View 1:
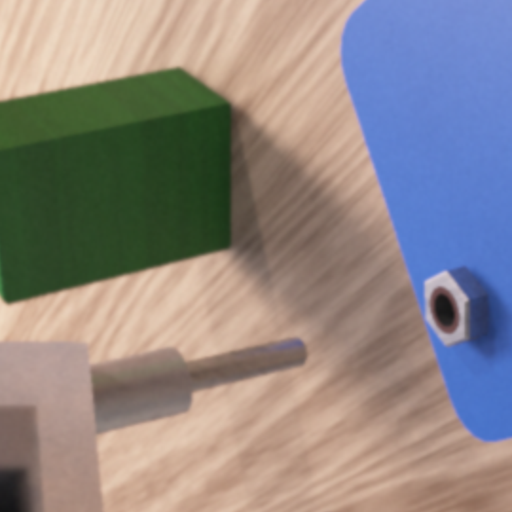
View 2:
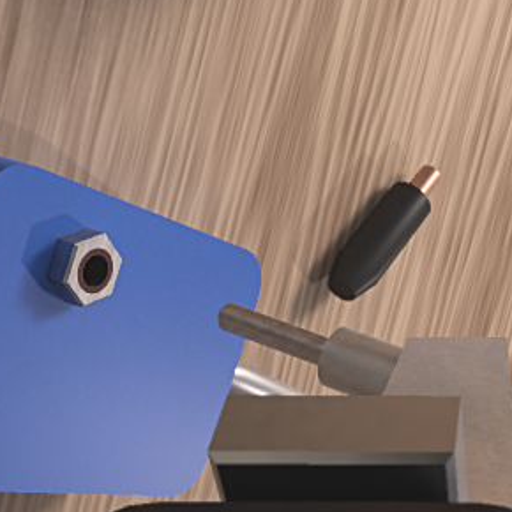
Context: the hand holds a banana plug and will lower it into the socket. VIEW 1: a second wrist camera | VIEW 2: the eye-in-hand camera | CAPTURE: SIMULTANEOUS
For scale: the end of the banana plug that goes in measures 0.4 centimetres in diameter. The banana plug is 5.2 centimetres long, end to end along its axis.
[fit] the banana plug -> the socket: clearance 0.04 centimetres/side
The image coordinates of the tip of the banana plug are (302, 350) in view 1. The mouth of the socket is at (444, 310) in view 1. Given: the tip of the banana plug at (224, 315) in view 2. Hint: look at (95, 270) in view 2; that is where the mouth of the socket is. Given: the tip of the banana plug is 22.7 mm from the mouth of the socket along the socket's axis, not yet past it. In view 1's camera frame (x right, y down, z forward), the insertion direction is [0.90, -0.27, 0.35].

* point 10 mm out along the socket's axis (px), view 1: (382, 328)
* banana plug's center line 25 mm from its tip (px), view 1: (125, 392)
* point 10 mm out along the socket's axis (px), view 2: (151, 288)
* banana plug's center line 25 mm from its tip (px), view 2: (381, 373)
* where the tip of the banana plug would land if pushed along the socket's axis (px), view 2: (94, 274)
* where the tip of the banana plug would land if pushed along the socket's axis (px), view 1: (446, 308)

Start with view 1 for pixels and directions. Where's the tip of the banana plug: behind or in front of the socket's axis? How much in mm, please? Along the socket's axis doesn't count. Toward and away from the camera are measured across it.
in front, 0.5 mm

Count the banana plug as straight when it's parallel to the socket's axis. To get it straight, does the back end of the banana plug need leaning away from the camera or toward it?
Away from the camera

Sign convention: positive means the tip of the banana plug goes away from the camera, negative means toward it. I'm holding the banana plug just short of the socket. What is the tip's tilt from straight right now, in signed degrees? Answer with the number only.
2

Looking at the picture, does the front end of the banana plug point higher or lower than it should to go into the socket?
lower

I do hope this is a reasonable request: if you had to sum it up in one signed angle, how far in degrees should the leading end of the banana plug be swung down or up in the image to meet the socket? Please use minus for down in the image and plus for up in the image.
+3°
